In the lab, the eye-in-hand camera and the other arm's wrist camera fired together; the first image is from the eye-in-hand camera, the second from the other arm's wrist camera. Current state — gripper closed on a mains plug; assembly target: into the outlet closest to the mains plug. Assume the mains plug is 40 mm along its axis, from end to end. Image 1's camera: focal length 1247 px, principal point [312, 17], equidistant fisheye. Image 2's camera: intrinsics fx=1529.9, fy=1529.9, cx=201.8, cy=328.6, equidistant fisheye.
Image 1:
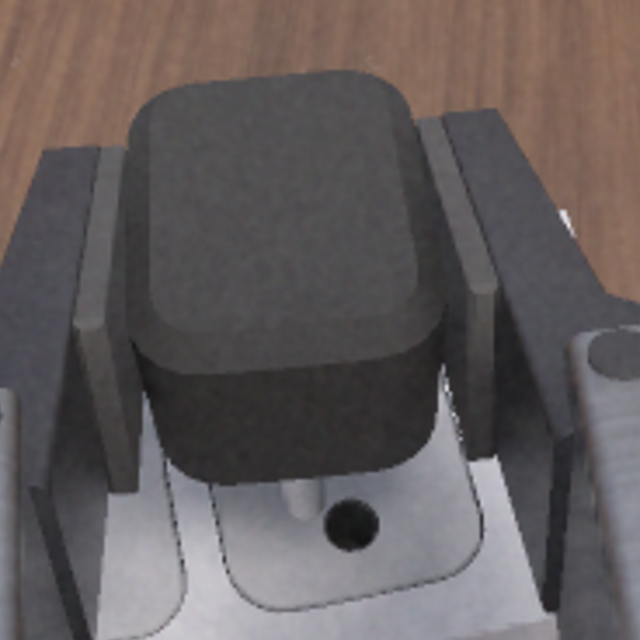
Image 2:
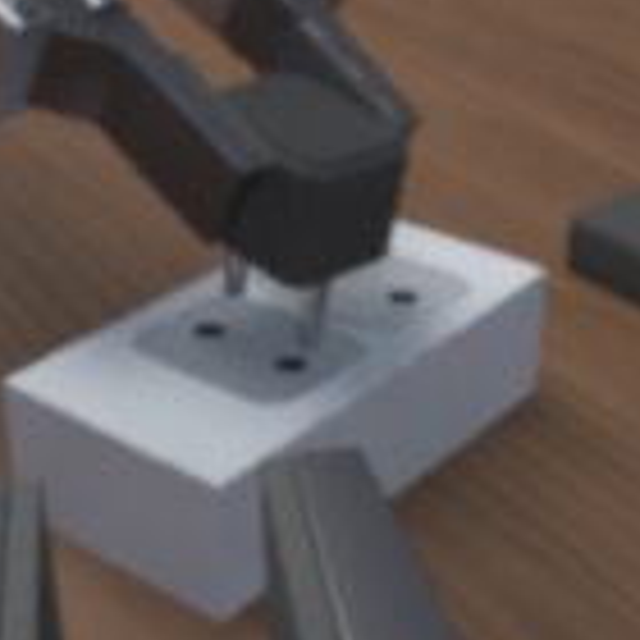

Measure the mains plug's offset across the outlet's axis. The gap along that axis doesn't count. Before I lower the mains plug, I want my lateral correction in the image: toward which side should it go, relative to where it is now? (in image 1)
The right.

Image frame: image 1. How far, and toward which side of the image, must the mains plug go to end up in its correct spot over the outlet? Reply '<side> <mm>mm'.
right 4.0mm

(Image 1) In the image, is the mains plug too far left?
Yes

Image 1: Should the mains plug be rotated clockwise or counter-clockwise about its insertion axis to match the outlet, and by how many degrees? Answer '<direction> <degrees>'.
counter-clockwise 7

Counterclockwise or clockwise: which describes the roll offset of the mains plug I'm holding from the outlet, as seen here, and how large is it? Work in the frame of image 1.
Clockwise, 7°.

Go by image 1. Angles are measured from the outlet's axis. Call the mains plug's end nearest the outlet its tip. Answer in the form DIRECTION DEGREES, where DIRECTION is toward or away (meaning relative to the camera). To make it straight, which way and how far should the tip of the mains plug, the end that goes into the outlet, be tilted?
away 9

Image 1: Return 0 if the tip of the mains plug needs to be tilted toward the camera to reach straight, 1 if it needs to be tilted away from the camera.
1

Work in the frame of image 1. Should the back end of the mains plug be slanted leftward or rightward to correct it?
It should be slanted rightward.

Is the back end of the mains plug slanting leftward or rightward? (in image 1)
It slants leftward.

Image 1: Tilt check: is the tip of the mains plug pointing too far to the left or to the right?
right
